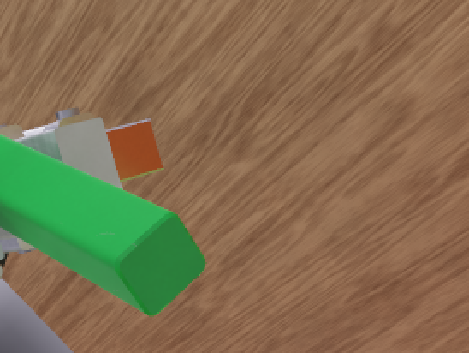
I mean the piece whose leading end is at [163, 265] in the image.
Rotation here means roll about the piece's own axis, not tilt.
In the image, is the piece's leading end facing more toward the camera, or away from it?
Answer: Toward
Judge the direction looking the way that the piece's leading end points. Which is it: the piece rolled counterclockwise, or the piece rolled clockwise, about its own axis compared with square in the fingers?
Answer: Clockwise
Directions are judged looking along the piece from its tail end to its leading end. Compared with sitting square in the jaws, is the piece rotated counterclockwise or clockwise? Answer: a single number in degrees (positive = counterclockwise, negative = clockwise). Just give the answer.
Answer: -25
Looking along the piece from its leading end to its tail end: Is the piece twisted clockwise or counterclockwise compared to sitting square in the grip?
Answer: Counterclockwise
